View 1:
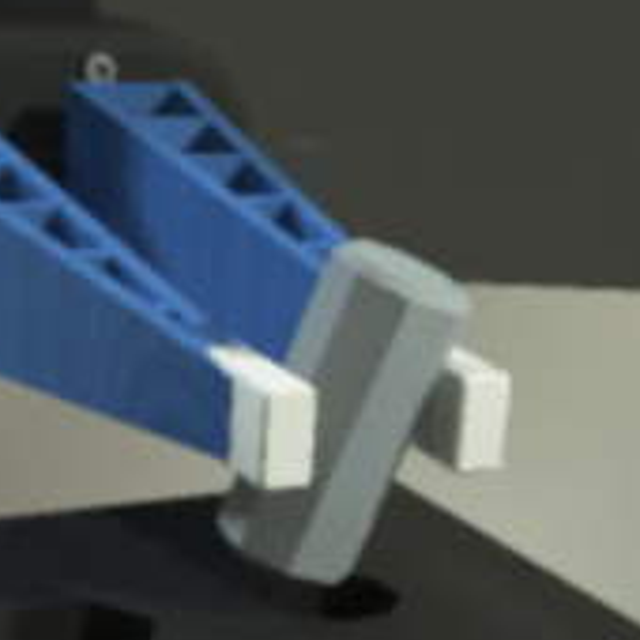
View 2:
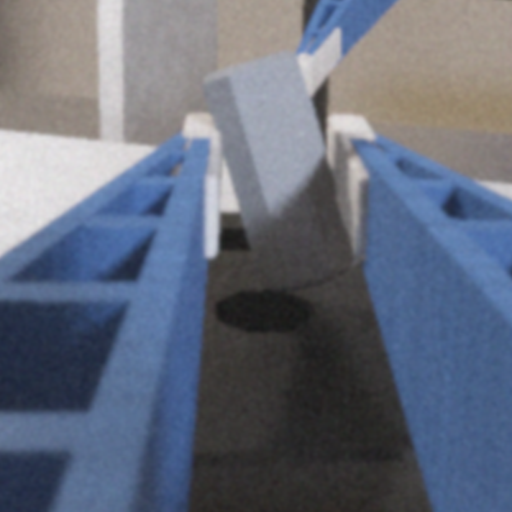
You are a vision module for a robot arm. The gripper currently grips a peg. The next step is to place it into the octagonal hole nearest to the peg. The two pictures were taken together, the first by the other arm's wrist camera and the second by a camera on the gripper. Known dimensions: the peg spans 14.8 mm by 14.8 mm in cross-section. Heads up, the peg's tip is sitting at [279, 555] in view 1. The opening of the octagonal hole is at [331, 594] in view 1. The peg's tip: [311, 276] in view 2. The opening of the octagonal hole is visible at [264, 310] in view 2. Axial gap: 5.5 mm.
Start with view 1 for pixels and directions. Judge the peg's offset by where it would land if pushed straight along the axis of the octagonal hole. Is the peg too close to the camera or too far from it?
Too close
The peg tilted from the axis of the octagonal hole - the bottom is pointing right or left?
Left
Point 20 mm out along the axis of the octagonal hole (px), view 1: [345, 422]
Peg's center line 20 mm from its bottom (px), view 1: [353, 391]
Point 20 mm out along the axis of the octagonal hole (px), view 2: [266, 184]
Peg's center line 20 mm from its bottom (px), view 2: [273, 150]
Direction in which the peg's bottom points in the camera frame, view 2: [0.29, 0.96, 0.03]
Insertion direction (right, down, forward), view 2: [-0.01, 0.98, 0.20]
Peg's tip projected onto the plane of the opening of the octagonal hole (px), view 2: [310, 309]
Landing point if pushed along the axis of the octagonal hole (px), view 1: [276, 601]
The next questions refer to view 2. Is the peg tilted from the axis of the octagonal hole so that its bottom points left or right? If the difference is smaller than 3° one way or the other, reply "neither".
Right
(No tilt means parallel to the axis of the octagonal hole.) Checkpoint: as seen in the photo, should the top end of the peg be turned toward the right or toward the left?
right
